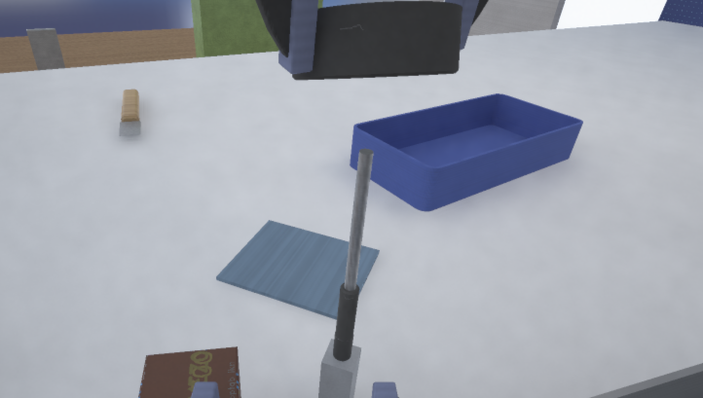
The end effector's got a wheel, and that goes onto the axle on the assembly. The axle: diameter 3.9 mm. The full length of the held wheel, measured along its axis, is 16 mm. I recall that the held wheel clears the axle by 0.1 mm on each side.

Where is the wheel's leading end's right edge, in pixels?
(457, 73)

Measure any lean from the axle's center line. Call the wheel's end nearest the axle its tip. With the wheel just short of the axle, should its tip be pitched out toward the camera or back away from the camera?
Back away from the camera

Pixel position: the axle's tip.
(366, 151)

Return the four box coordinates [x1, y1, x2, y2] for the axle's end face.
[359, 148, 373, 154]

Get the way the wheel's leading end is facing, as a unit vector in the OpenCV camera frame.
[0.04, 0.95, 0.31]

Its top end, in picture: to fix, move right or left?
right

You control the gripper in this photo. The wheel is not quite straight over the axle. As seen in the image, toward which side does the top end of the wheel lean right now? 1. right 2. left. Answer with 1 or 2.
2

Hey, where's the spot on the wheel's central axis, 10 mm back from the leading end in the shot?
(373, 38)

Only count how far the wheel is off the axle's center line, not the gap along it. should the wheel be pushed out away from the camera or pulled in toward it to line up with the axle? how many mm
pulled in toward the camera, 13.3 mm

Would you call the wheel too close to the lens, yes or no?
No

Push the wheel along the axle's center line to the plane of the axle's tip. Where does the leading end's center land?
(366, 133)

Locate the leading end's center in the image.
(373, 76)

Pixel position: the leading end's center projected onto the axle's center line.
(373, 90)
